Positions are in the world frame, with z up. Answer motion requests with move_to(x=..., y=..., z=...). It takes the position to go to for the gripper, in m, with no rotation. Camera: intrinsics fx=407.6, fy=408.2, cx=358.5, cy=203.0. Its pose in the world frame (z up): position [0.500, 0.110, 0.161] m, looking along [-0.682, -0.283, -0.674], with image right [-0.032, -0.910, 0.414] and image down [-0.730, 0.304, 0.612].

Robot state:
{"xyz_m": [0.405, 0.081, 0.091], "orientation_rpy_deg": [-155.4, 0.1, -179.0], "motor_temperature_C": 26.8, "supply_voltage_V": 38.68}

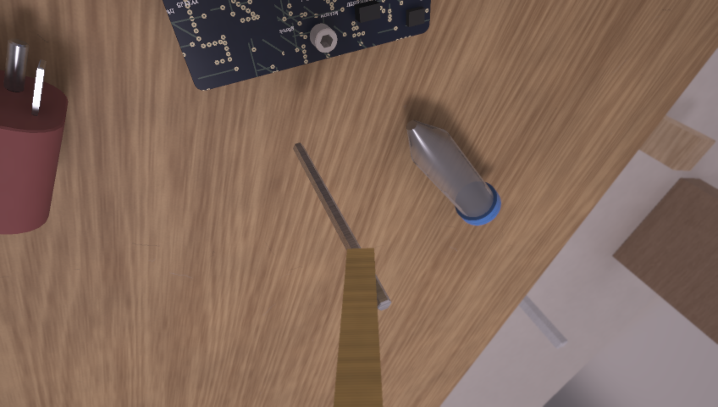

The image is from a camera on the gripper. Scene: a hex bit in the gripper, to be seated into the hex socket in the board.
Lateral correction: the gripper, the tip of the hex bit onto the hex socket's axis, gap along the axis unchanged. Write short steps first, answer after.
Now at [0.405, 0.081, 0.091]
Move by [0.035, -0.019, 0.000]
x: 0.405 + 0.035 = 0.440
y: 0.081 - 0.019 = 0.062
z: 0.091 + 0.000 = 0.091
So: move_to(x=0.440, y=0.062, z=0.091)
